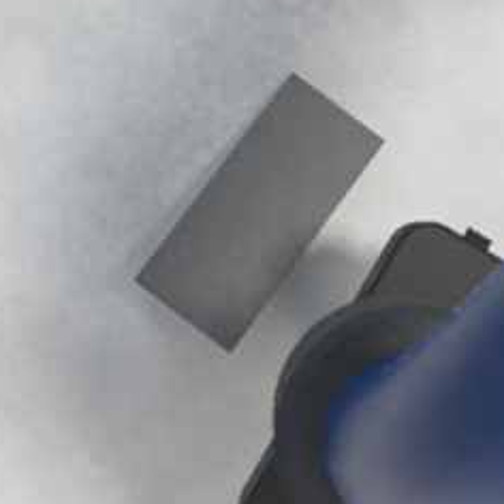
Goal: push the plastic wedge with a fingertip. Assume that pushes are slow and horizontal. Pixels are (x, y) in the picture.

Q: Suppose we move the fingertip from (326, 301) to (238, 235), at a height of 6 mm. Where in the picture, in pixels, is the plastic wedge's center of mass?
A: (241, 237)

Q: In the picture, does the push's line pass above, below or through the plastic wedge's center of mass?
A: Through it

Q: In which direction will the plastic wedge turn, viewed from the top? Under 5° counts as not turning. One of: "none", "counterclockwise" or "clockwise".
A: none
